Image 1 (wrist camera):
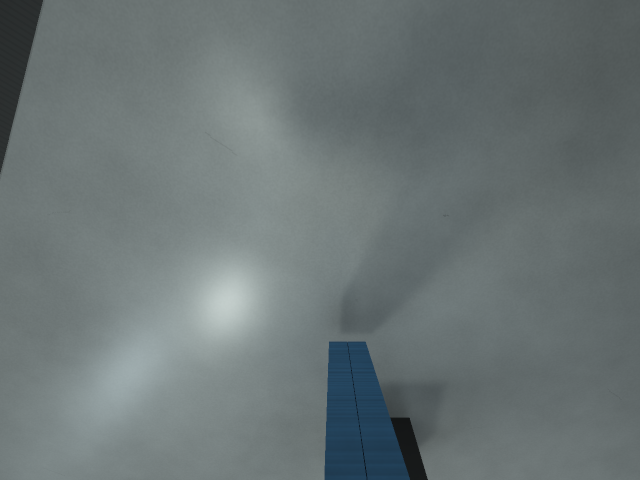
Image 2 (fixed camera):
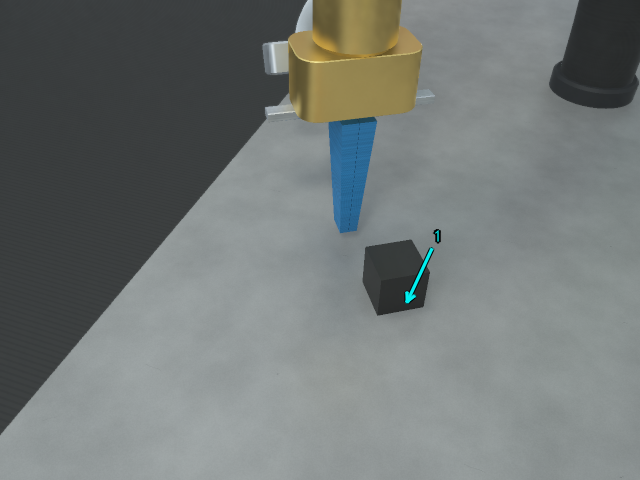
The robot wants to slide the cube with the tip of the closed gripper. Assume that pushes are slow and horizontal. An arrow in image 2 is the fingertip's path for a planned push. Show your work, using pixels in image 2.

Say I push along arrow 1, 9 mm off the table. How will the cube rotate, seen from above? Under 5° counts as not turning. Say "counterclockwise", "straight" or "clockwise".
Center of mass: [394, 277]
Path: [431, 249] to [407, 301]
Looking along the push, its line passes 14 mm left of the center of mass.
Pushing on the left turns it clockwise.
Answer: clockwise
